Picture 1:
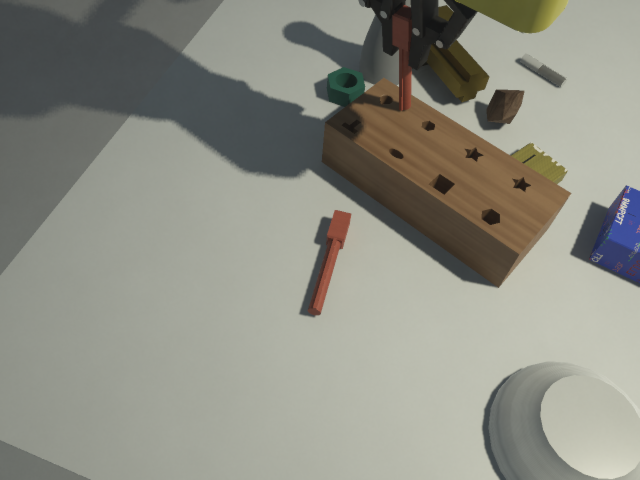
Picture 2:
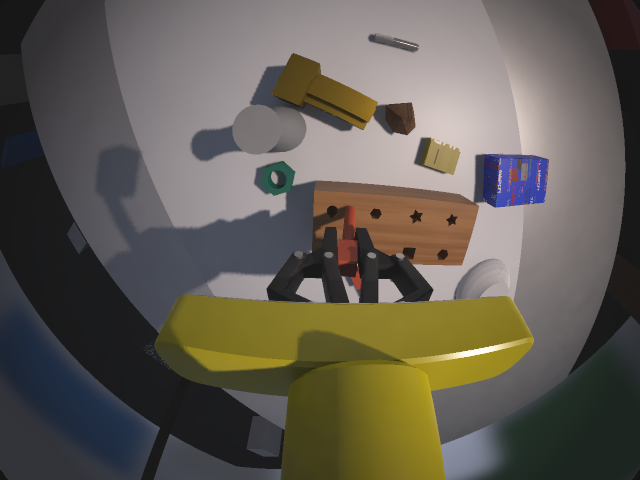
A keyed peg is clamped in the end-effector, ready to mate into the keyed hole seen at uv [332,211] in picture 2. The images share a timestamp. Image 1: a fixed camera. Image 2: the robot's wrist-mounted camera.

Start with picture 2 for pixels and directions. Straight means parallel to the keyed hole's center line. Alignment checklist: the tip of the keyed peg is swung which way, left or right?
right
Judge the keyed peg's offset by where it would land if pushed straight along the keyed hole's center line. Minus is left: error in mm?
13.5 mm
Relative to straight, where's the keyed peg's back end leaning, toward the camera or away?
It's leaning away from the camera.
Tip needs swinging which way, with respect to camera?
Away from the camera.
